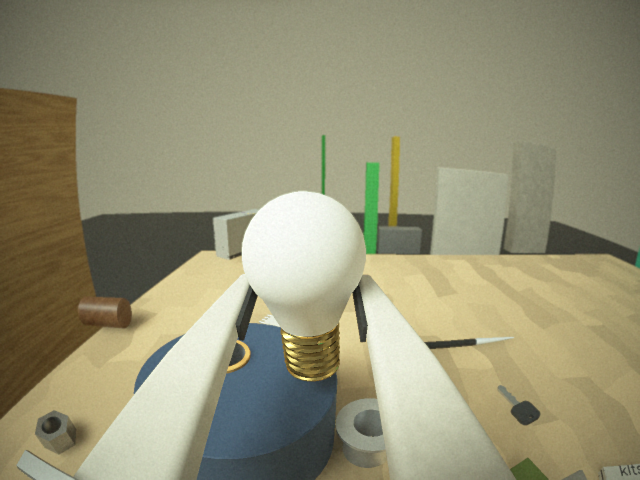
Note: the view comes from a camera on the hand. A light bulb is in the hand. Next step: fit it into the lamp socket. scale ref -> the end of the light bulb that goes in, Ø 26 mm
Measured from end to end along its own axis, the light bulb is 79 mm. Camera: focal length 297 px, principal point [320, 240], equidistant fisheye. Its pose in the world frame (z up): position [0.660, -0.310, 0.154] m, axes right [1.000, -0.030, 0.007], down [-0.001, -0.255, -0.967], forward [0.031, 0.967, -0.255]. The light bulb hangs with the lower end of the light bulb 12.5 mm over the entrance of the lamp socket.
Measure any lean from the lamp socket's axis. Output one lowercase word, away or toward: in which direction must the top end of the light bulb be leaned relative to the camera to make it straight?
away
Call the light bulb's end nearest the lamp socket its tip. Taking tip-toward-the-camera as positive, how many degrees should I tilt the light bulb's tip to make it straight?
1.8 degrees
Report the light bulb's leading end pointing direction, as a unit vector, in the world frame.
[0.06, 0.04, -1.00]
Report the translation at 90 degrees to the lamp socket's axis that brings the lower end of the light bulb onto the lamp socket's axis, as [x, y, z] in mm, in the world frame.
[-51.4, 22.7, 0.0]
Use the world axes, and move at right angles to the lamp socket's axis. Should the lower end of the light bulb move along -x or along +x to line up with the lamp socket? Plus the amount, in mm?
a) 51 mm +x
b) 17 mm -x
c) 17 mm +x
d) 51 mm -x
d
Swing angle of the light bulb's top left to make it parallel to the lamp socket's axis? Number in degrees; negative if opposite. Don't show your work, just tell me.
-3.9
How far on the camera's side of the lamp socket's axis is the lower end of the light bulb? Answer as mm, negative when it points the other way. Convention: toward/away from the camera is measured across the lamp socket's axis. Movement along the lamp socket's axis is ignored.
+32
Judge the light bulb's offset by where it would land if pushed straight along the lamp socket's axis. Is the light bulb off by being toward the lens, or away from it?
Toward the lens, 32 mm.
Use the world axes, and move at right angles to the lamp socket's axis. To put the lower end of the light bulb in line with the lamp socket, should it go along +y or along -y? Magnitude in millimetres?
+y, 23 mm
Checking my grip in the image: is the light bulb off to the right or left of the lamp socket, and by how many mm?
Right, 46 mm
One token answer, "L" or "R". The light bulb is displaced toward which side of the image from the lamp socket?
R
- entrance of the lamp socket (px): [222, 353]
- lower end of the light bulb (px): [312, 364]
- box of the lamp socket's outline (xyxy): [200, 340, 245, 367]
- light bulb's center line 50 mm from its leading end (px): [304, 266]
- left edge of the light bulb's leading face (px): [288, 368]
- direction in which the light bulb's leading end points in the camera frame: [0.05, 0.95, 0.30]
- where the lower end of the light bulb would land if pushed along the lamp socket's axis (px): [313, 383]
